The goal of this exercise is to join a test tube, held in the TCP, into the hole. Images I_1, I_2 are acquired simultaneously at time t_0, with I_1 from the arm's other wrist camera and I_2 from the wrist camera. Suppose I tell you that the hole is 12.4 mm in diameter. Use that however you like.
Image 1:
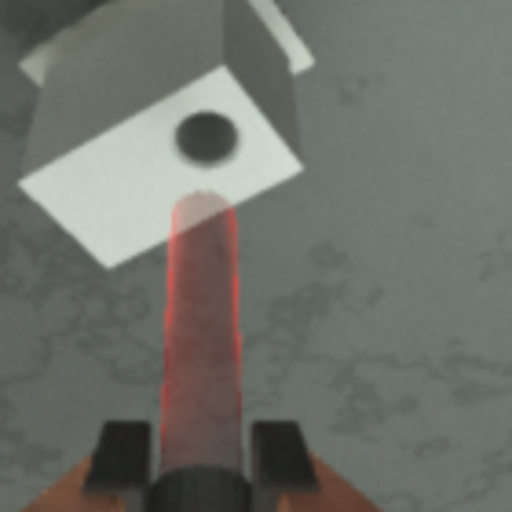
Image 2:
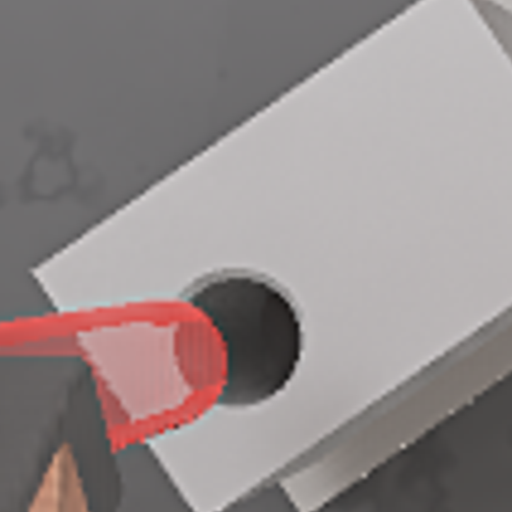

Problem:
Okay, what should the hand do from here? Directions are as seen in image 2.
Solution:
It's lined up and straight, so guide it straight in.
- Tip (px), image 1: (203, 213)
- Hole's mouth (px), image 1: (206, 140)
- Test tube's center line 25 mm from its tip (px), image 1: (202, 318)
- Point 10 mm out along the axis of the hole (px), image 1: (206, 172)
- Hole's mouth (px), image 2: (234, 343)
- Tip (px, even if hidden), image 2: (165, 363)
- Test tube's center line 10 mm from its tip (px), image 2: (125, 373)
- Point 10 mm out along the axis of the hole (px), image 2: (202, 351)
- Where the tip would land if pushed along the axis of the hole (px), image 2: (239, 344)
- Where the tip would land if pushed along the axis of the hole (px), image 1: (203, 139)
